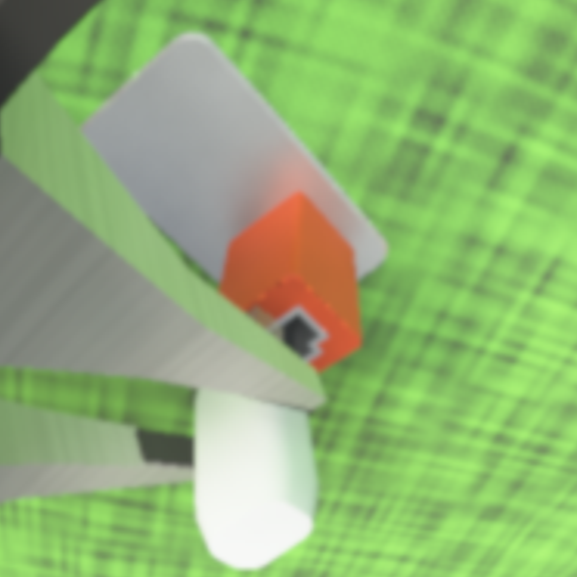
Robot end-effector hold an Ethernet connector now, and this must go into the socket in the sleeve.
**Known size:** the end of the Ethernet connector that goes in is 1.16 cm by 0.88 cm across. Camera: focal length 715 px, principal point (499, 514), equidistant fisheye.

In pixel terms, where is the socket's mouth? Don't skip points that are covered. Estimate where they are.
(285, 340)

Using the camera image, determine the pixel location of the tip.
(245, 333)

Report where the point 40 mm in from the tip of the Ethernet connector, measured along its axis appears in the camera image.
(256, 498)

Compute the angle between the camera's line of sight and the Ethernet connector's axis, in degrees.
36°

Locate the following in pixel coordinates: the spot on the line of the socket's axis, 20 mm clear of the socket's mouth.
(283, 411)

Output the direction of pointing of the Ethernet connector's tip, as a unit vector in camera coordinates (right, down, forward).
[-0.28, -0.76, 0.58]

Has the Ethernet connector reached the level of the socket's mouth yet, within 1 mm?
No

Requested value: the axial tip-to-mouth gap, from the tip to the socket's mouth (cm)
0.40 cm

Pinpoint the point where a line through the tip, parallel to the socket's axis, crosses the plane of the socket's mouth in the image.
(247, 320)

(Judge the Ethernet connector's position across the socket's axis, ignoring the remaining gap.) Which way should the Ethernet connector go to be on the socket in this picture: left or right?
right

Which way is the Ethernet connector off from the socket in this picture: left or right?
left

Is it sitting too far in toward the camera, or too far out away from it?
Too far in toward the camera

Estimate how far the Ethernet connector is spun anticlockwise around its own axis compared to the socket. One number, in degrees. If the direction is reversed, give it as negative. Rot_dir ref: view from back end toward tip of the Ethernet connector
1

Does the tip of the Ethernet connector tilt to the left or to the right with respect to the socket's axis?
Left
